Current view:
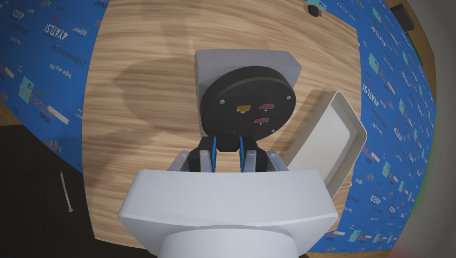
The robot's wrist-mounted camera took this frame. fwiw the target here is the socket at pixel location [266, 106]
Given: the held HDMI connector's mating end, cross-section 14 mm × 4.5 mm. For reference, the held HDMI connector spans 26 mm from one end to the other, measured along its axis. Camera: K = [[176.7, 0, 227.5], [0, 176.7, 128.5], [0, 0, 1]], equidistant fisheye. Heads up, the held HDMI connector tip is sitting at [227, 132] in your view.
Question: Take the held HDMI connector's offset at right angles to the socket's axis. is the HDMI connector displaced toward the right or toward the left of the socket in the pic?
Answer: toward the left

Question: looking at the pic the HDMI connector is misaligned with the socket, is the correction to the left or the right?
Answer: to the right

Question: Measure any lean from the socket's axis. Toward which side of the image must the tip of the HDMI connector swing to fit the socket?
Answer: Left

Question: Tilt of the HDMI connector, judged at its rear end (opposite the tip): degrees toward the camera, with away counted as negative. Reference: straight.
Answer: 24°

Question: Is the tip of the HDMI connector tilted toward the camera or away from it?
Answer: away

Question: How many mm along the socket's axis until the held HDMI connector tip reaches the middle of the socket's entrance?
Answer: 7.7 mm

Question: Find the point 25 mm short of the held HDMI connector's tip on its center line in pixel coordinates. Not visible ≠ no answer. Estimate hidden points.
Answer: [227, 148]

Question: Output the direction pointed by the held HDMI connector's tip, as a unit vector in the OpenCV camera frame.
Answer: [0.00, -0.53, 0.85]

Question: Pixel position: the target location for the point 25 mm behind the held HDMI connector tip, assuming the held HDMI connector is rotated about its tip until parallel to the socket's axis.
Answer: [234, 155]

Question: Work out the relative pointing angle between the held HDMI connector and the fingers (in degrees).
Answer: 0 degrees

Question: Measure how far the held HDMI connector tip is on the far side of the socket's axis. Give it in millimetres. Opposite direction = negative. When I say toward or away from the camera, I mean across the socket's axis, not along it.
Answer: 6.8
